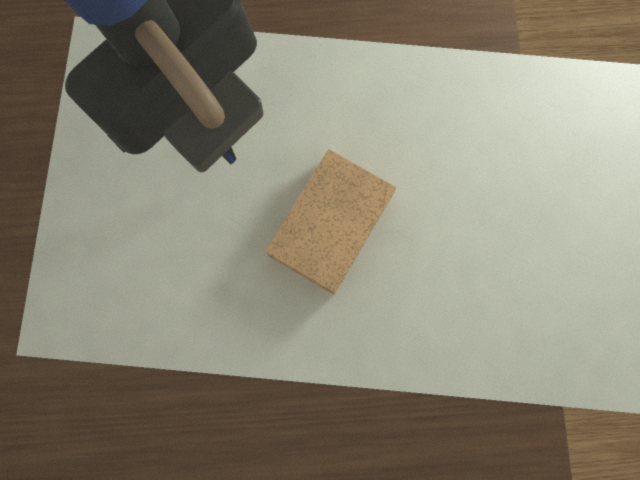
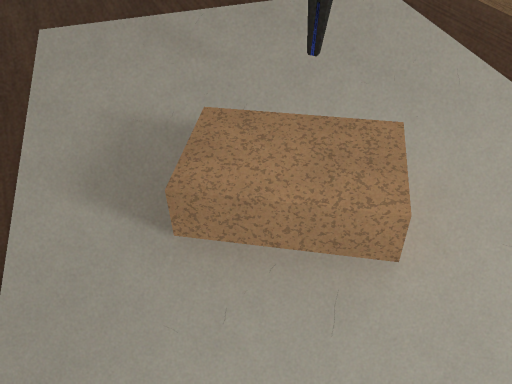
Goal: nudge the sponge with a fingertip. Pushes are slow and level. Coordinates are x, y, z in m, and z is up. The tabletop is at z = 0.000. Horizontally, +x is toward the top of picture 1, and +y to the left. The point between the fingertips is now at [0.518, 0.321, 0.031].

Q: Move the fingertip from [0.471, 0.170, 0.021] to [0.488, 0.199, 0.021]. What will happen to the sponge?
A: It slides, and turns counterclockwise by about 15° (seen from above).
